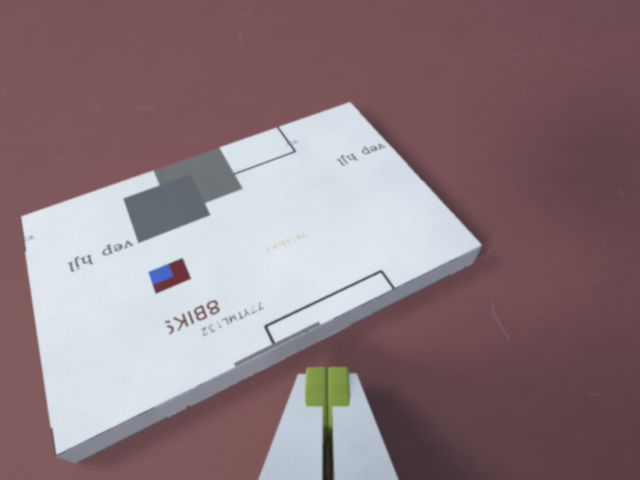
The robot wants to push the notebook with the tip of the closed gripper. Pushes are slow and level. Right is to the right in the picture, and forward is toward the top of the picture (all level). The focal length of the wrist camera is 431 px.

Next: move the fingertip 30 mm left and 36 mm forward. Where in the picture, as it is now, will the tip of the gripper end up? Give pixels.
(237, 284)

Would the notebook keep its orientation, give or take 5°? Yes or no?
No
